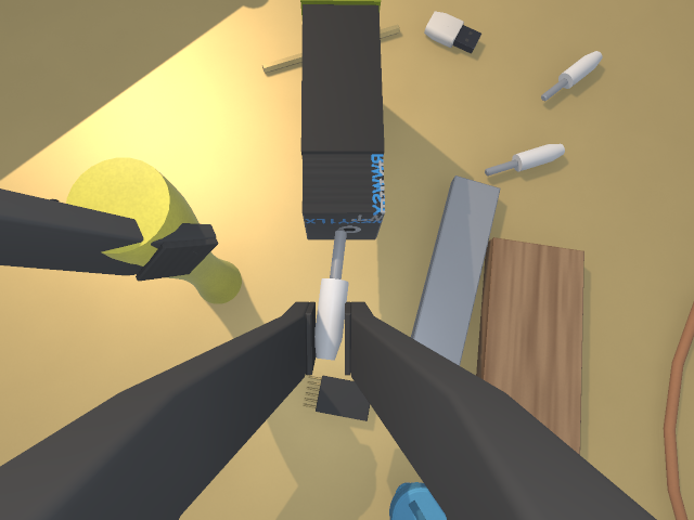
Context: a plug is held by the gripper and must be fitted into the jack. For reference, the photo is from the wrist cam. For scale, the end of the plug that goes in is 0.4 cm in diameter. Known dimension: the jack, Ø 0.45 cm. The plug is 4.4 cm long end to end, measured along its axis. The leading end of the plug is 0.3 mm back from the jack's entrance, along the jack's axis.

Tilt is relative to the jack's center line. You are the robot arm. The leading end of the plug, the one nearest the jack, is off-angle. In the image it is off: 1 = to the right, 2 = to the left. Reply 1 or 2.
1
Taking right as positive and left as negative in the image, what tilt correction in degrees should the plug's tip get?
-7.5°
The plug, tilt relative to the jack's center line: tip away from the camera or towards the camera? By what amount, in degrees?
1.5° towards
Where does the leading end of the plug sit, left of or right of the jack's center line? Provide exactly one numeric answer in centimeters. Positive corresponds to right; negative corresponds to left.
-0.29
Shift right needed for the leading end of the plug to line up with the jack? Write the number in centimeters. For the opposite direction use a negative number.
0.29
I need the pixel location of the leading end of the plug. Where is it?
[341, 230]
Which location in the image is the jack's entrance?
[349, 229]
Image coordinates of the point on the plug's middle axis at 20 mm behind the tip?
[334, 286]
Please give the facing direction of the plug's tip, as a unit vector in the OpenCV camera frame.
[0.11, -0.97, 0.21]
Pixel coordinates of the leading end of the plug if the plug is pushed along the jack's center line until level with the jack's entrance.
[341, 229]
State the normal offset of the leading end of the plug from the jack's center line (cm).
0.29
